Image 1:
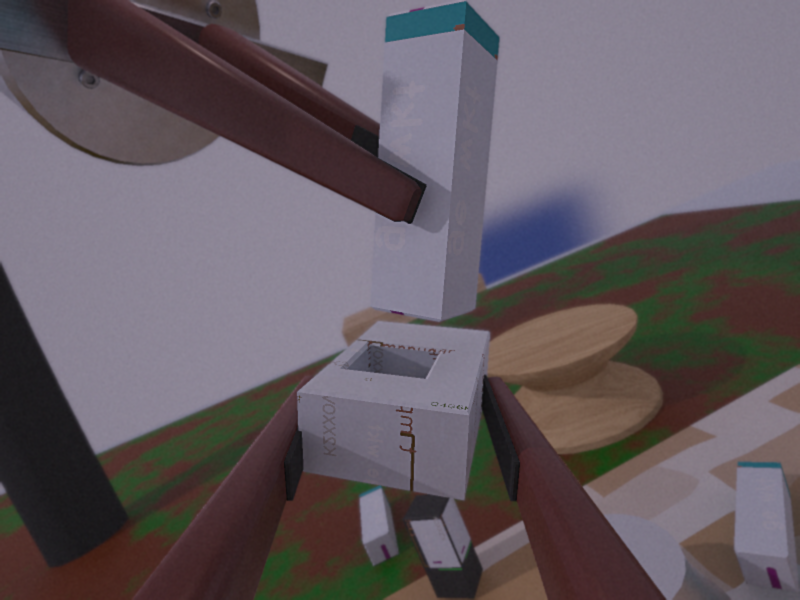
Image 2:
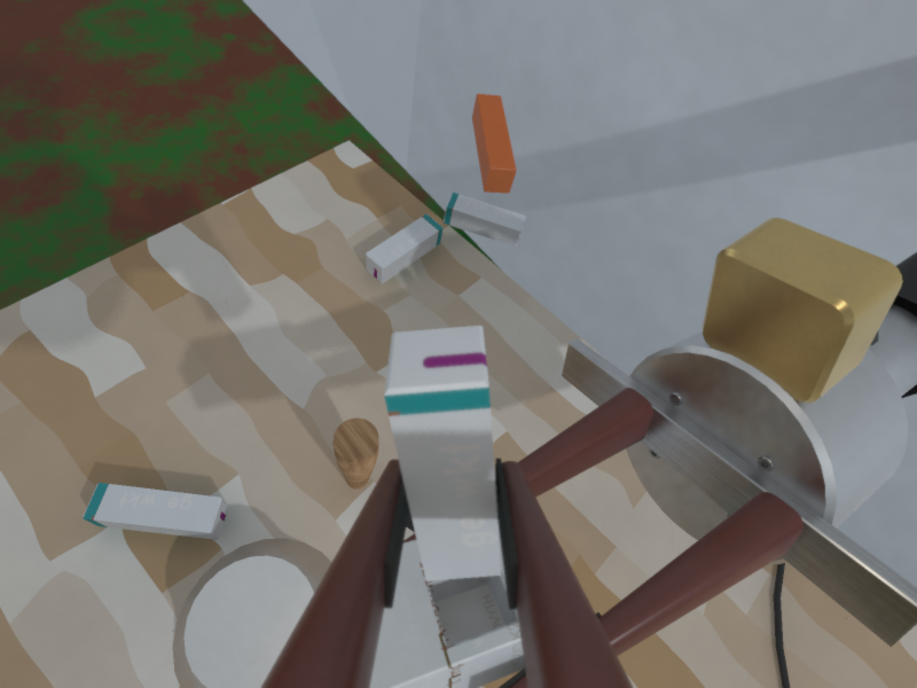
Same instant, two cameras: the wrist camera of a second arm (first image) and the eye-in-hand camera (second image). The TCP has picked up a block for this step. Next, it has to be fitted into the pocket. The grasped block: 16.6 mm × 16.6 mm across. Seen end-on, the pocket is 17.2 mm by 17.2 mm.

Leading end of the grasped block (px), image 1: x=424, y=310
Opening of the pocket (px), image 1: x=394, y=358
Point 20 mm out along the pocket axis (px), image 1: x=396, y=269
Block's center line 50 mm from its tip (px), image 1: x=442, y=62
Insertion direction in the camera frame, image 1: [-0.02, 0.97, 0.23]
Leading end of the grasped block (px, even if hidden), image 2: x=462, y=545
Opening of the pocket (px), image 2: x=470, y=596
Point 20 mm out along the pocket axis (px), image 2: x=471, y=548
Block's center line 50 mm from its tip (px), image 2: x=440, y=386
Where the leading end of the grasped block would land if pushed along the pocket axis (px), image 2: x=462, y=572
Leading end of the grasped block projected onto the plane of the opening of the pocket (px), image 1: x=422, y=361
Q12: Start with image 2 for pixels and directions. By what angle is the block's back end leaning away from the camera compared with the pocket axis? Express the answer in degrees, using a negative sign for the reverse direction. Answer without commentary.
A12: -0.3
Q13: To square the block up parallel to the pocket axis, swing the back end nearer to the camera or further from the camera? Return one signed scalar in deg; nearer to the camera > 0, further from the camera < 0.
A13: -0.3
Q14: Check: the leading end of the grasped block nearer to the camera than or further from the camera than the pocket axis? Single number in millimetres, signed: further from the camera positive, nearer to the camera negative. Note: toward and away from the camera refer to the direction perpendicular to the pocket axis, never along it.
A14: 6.0
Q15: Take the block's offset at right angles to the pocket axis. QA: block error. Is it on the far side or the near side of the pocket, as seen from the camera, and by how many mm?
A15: Far side, 6.0 mm
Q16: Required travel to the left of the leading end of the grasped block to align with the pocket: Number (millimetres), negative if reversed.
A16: -2.1
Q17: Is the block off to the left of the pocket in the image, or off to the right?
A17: It's off to the left.
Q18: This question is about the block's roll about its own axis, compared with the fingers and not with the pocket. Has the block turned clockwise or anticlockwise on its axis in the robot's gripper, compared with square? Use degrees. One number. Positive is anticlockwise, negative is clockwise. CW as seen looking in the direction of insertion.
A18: 2.0
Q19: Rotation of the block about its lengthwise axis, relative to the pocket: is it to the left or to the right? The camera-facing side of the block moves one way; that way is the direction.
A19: Left
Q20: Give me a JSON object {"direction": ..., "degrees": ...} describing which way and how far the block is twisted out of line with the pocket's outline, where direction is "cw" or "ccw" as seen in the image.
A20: {"direction": "cw", "degrees": 17.5}
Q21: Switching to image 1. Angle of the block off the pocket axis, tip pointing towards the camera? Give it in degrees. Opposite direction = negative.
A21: 4.0
